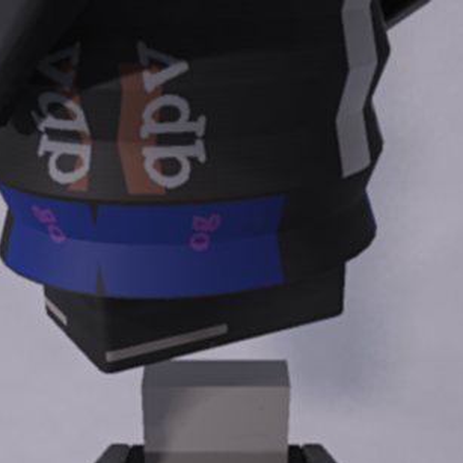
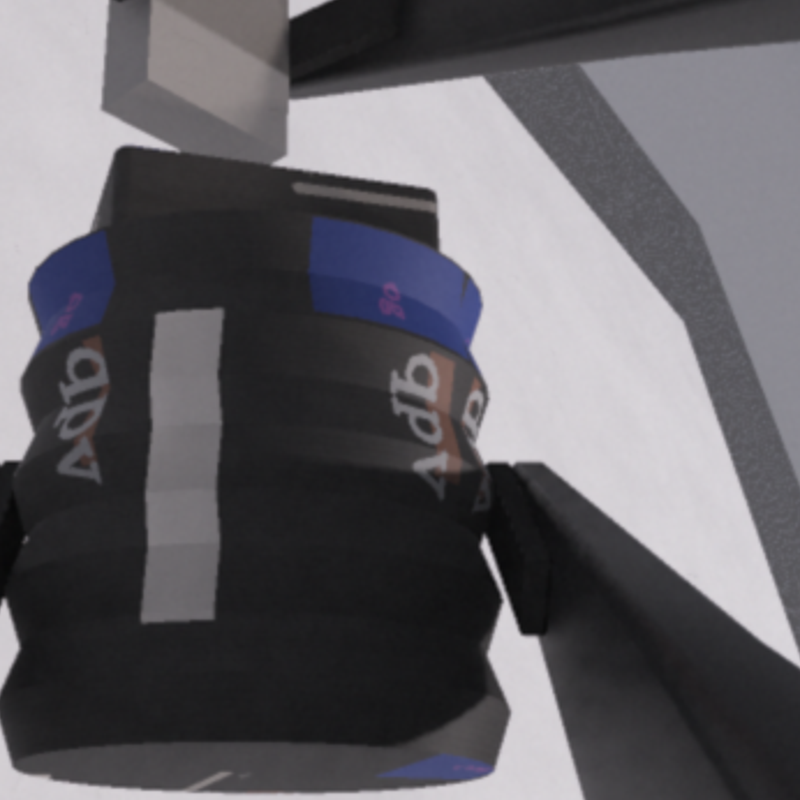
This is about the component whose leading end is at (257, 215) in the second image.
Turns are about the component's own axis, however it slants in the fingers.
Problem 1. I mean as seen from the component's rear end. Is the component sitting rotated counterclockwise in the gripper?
no
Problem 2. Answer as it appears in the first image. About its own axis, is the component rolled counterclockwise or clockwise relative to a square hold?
clockwise
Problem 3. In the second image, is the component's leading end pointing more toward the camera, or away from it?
away
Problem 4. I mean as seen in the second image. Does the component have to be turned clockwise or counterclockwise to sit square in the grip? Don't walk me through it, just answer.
counterclockwise
